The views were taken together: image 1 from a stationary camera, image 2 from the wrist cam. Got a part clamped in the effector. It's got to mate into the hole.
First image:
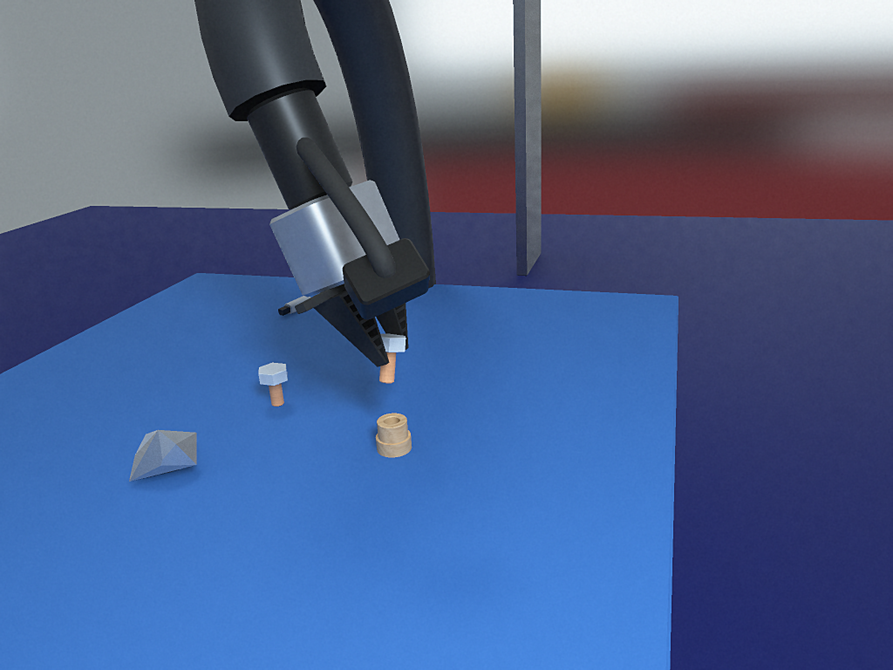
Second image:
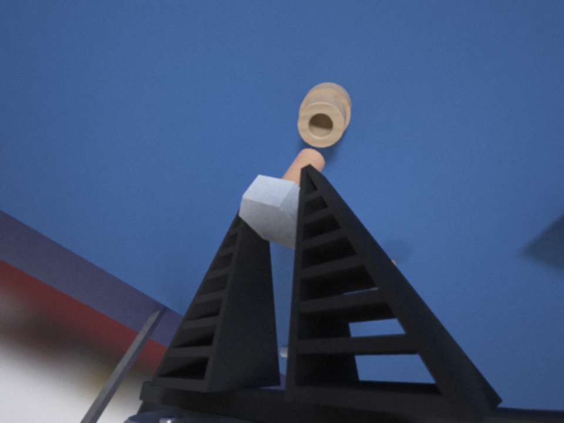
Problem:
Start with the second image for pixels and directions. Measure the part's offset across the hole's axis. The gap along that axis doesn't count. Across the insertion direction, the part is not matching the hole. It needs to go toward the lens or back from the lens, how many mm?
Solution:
Back from the lens, 1.1 mm.
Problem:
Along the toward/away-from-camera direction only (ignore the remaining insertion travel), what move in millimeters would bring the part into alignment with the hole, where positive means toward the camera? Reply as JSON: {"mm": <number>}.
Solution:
{"mm": -1.1}
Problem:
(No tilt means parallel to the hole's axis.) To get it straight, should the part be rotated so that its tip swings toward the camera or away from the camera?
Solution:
Away from the camera
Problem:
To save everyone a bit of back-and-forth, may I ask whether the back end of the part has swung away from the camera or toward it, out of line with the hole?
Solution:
Away
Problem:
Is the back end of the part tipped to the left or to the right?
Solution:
left
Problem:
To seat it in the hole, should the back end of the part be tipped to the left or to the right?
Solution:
right
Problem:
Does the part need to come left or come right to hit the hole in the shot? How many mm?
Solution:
Left, 1.3 mm
